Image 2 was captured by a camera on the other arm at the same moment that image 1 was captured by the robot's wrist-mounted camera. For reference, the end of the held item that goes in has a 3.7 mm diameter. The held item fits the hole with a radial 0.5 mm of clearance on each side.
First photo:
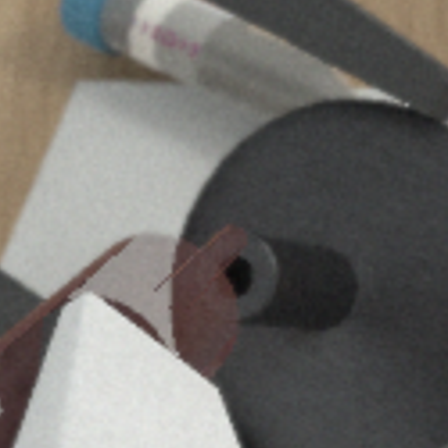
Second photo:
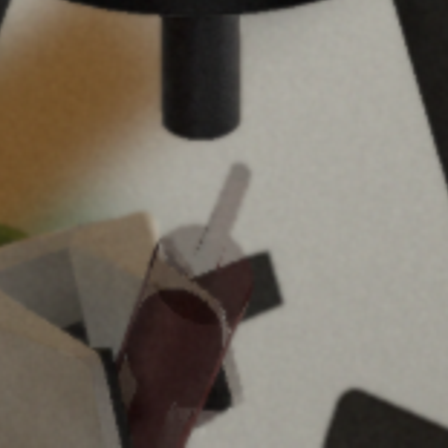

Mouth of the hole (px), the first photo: x=234, y=277
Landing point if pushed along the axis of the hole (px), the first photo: x=271, y=245
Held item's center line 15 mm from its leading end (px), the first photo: x=185, y=286
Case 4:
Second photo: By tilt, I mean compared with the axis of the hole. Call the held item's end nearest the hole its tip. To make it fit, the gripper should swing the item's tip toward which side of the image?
Left
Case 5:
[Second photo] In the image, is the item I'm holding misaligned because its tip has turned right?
Yes
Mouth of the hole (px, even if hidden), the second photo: x=201, y=122
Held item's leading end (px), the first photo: x=233, y=238
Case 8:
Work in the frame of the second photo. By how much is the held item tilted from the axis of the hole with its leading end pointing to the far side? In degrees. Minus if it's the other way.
-21.8
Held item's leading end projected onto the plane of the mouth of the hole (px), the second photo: x=240, y=114
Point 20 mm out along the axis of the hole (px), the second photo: x=202, y=265
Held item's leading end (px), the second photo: x=241, y=171
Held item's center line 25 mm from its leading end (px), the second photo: x=197, y=284
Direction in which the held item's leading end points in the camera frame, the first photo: [0.41, -0.40, 0.82]
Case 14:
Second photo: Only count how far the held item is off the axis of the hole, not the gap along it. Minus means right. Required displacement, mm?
5.2 mm
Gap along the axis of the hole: 8.0 mm
